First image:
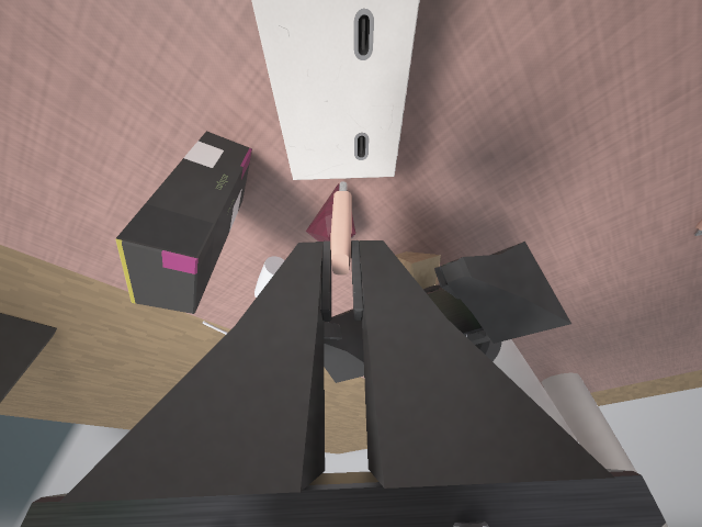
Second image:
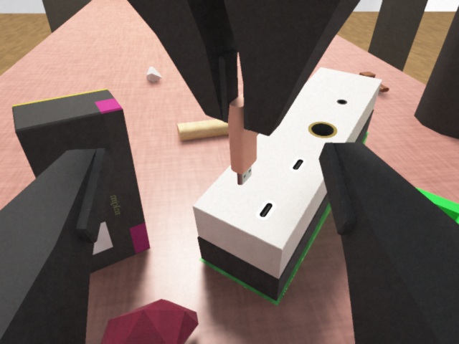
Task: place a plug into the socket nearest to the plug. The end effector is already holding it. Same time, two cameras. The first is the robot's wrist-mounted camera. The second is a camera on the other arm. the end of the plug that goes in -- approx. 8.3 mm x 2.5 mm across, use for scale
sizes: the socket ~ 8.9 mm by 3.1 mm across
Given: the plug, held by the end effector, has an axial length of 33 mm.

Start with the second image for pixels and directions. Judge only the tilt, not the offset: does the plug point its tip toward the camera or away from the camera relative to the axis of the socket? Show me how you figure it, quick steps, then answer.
If it were straight, the plug would be seen about 45° from end-on
It's seen about 49° from end-on
Its back end leans 49 - 45 = 4° away from the camera, so its tip points toward the camera
Final answer: toward
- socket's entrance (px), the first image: (361, 147)
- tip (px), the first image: (343, 191)
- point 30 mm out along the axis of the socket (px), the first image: (366, 201)
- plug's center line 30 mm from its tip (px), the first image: (340, 257)
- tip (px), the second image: (244, 179)
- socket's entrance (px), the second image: (266, 209)
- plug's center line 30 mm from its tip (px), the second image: (242, 107)
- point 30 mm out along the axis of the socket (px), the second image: (269, 155)
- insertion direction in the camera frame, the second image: [0.05, 0.73, 0.68]
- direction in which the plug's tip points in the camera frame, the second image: [0.06, 0.77, 0.63]
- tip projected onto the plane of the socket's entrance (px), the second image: (245, 210)
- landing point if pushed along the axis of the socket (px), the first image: (342, 159)

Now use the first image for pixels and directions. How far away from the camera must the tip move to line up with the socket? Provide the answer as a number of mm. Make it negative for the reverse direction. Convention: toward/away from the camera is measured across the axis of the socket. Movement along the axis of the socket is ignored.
-4.6

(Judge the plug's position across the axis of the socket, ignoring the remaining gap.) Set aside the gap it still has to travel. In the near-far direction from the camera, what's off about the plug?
It's too far from the camera.
